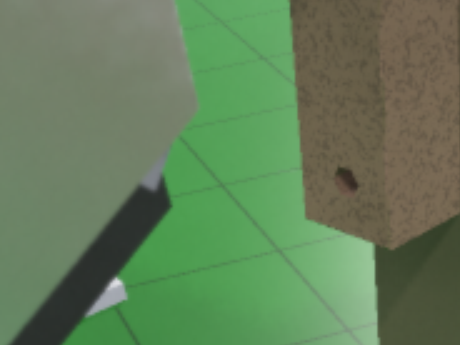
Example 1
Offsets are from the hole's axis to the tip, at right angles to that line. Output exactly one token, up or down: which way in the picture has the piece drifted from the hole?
up
